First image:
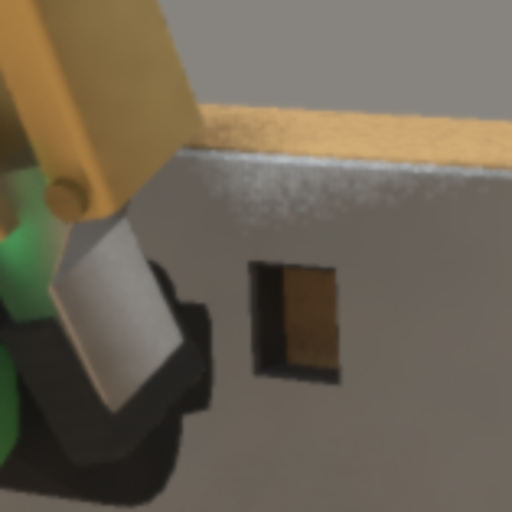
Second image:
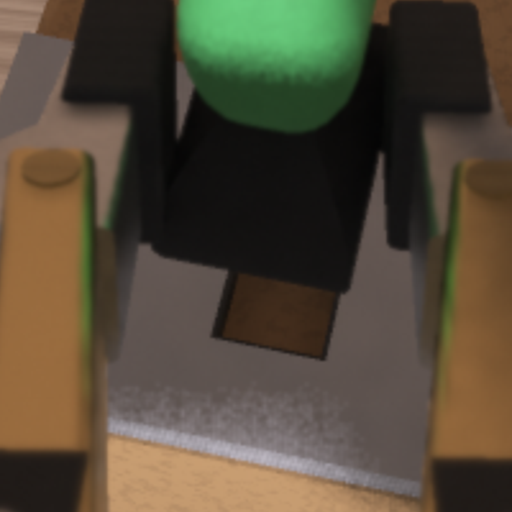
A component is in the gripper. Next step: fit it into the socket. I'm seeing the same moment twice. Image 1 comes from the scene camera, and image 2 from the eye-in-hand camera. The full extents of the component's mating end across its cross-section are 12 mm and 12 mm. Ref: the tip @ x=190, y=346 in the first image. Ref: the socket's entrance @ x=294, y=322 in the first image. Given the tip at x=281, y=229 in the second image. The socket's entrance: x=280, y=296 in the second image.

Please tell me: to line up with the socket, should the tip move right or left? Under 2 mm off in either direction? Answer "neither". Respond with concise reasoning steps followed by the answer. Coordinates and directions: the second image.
Tip at x=281, y=229, socket at x=280, y=296
Gap along the axis ≈ 17.9 mm
Pushed straight in, it lands at x=280, y=296
Its miss has a component of 0.0 px right
Scale that way ≈ 8.38 px/mm
Offset = 0.0 / 8.38 = 0.0 mm
Answer: neither

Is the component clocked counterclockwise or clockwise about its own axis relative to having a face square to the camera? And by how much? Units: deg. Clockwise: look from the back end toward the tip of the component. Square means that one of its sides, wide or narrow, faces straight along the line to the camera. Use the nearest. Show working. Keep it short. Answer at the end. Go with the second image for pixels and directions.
Across its tip, its midline runs from x=251, y=223 to x=311, y=235
Square to the camera, that would run from x=250, y=229 to x=312, y=229
So it's rolled about 13° clockwise
Answer: clockwise, 13°

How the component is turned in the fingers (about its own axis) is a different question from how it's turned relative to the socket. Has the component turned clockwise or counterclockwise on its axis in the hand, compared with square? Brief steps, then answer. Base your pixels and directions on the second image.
Across its tip, its midline runs from x=251, y=223 to x=311, y=235
Square in the fingers, that would run from x=250, y=229 to x=312, y=230
So it's rolled about 11° clockwise
Answer: clockwise
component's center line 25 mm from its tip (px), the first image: x=35, y=383
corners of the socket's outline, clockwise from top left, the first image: x=252, y=266, x=331, y=273, x=336, y=379, x=256, y=370
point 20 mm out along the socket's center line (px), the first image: x=177, y=349
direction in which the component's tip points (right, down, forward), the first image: [0.64, -0.06, 0.77]
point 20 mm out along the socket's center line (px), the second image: x=281, y=221
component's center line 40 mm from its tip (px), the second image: x=281, y=26
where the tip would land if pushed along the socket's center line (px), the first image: x=294, y=322
